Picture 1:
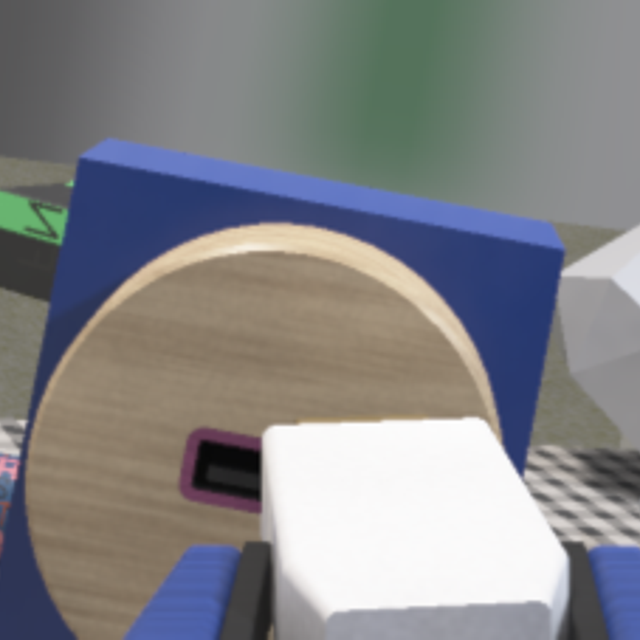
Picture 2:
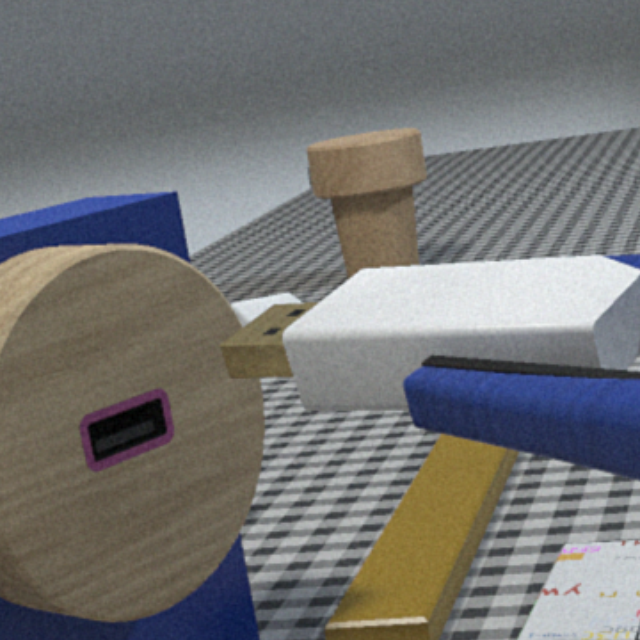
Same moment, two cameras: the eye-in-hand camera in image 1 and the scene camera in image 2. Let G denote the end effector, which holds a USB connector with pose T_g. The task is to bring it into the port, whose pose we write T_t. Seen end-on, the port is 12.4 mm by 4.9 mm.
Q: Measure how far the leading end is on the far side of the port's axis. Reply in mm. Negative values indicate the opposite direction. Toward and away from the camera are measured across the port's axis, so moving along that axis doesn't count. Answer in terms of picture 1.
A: -9.2
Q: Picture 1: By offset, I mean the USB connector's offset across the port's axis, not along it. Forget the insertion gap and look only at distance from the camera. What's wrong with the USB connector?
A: Too close to the camera.
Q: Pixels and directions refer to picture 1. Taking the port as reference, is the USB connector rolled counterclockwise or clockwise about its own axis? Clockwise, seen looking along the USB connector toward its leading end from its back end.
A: Counterclockwise
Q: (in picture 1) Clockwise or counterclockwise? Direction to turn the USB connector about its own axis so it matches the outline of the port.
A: Clockwise
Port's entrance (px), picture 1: (256, 475)
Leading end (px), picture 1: (361, 440)
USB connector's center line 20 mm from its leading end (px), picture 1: (386, 513)
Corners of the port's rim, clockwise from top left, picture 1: (199, 438), (323, 462), (314, 512), (189, 488)
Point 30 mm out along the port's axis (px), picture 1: (227, 583)
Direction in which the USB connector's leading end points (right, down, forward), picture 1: [-0.13, 0.03, 0.99]
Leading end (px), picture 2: (251, 340)
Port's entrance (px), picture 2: (128, 429)
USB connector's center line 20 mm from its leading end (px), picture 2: (389, 336)
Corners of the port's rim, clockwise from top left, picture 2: (86, 424), (160, 396), (167, 433), (94, 463)
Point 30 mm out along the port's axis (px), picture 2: (304, 442)
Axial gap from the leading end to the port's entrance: 15.2 mm
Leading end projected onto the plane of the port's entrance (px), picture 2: (166, 339)
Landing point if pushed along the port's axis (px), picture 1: (364, 398)
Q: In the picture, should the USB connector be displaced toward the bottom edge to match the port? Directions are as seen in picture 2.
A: Yes
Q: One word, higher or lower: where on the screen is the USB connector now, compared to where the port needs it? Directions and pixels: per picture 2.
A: higher
